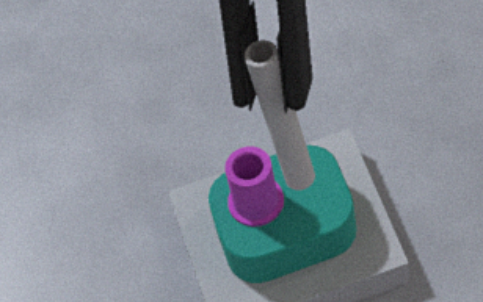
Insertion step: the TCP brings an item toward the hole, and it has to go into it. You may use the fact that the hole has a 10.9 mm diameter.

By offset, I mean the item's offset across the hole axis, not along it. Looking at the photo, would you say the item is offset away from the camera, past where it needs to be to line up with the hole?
No
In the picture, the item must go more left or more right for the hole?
More left
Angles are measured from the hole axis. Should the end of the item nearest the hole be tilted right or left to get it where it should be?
left
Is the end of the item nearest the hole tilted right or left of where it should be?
right
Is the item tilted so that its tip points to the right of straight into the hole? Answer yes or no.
yes
